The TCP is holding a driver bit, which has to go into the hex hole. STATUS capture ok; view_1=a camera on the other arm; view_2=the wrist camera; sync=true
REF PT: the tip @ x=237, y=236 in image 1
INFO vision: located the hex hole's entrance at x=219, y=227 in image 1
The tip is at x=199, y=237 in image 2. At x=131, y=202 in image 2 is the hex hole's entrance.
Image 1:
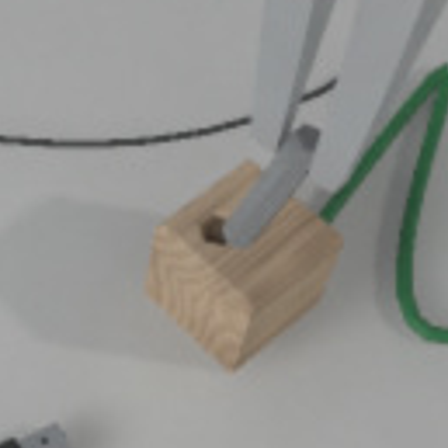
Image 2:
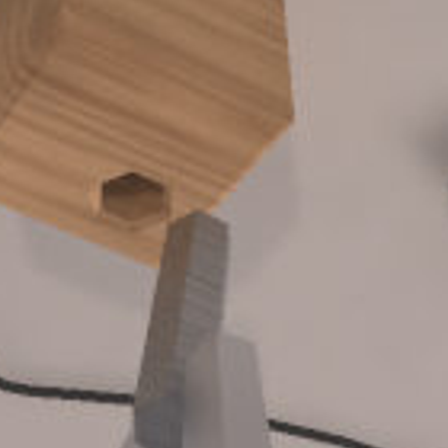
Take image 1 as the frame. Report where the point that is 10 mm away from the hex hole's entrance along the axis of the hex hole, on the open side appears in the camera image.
x=224, y=204
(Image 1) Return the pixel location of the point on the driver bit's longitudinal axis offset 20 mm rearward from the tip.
x=274, y=188
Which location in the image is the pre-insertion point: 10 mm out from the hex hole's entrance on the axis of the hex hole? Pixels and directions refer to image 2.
x=129, y=256
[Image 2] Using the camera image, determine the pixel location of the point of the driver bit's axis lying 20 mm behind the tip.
x=185, y=327
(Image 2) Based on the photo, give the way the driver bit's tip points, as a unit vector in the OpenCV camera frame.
[0.10, -0.53, 0.84]
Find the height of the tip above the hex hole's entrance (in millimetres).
11
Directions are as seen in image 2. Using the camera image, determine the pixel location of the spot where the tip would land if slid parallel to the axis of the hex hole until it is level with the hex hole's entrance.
x=198, y=176
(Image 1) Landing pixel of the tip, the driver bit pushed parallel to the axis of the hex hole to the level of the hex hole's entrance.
x=230, y=261
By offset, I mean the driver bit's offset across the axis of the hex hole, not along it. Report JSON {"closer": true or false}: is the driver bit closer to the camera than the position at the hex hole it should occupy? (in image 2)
{"closer": true}
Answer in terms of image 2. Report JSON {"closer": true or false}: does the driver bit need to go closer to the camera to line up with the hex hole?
{"closer": false}
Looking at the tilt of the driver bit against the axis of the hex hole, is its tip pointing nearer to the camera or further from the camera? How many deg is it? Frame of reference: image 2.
15° further
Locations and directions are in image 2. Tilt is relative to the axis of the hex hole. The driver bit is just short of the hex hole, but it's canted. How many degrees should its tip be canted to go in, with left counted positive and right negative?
+5°
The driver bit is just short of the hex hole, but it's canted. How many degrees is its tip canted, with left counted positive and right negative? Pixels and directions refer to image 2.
-5°
